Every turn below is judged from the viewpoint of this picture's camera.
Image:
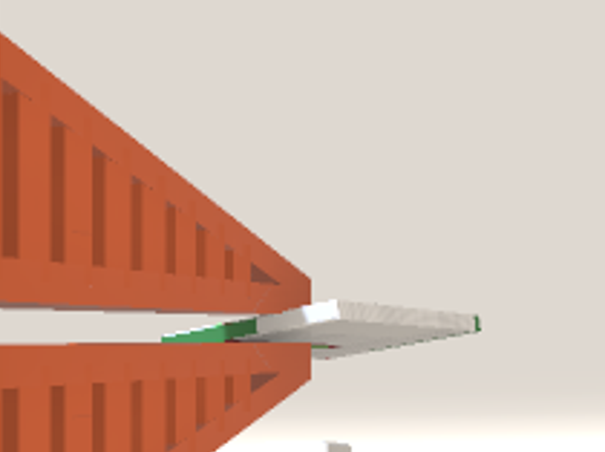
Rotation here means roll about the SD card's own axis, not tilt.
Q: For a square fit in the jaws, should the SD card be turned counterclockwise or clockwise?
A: Clockwise
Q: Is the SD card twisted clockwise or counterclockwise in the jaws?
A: Counterclockwise
